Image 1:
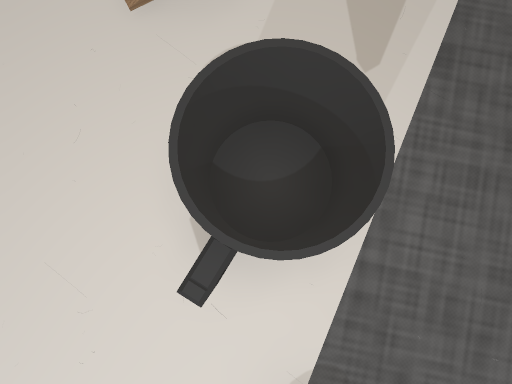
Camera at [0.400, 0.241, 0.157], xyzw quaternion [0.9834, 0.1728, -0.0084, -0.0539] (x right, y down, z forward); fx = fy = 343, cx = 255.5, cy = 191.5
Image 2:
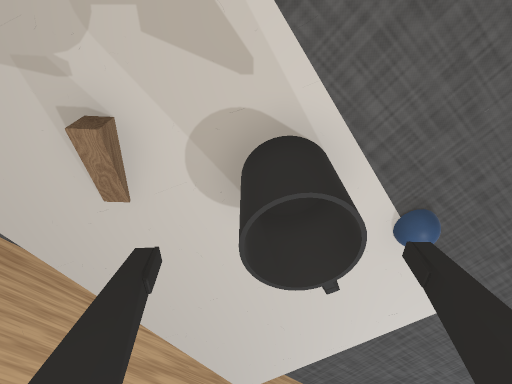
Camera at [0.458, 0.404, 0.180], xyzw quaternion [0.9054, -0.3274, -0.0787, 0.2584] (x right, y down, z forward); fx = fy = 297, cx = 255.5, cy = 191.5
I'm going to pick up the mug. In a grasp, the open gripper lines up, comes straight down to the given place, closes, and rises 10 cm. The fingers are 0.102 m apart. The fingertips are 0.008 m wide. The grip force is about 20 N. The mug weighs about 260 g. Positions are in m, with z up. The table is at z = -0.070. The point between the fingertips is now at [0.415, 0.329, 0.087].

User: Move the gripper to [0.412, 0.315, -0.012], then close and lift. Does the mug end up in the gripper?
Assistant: No.

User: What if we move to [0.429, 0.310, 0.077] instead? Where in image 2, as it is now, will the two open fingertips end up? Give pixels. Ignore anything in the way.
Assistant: [218, 246] and [438, 241]

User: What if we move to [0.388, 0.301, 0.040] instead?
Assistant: [185, 247] and [349, 243]

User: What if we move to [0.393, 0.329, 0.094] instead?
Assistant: [121, 290] and [364, 284]
